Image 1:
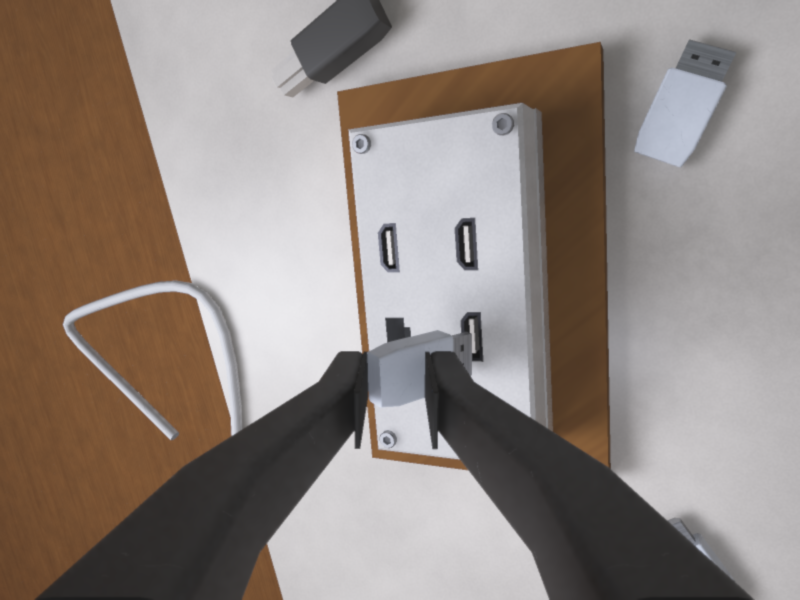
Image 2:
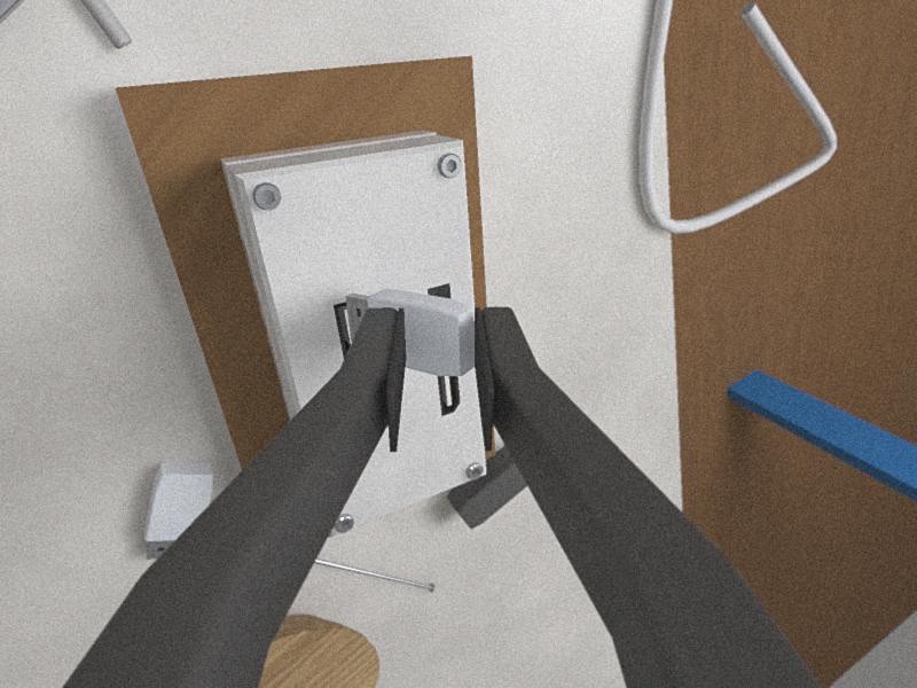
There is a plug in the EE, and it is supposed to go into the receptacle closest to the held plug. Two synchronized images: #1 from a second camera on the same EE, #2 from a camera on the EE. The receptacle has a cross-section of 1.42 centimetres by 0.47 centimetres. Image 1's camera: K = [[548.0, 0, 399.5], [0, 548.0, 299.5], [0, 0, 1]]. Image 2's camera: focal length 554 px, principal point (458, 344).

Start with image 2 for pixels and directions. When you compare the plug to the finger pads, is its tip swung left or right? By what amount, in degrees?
left, 56°
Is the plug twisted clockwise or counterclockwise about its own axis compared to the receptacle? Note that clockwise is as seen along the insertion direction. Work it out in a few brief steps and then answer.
Across its tip, its midline runs from (350, 293) to (356, 342)
Matched to the receptacle, that would run from (349, 294) to (358, 341)
So it's rolled about 5° clockwise
So: clockwise
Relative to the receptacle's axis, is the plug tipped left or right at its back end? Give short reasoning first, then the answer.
Tip at (353, 318)
30 mm back along its center line: (448, 338)
If it were straight, that would be at (393, 365)
The difference has a component of 63.6 px right
At about 4.09 px/mm, that's 63.6 / 4.09 = 15.6 mm
Its back end leans asin(15.6 / 30) = 31° that way, so its tip points left
So: right
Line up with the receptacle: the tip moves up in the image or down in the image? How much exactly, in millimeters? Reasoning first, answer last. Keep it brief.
Tip at (353, 318), receptacle at (350, 329)
Gap along the axis ≈ 3.2 mm
Pushed straight in, it lands at (350, 314)
Its miss has a component of 15.1 px up in the image
Scale that way ≈ 3.4 px/mm
Offset = 15.1 / 3.4 = 4.4 mm
So: down, 4.4 mm
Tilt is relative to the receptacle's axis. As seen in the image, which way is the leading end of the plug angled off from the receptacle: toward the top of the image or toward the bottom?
bottom
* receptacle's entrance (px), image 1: (471, 336)
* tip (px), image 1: (467, 352)
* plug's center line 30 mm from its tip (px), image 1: (389, 375)
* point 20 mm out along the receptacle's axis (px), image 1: (451, 353)
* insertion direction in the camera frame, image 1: [0.41, -0.19, 0.89]
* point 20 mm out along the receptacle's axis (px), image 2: (374, 359)
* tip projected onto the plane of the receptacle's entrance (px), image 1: (470, 349)
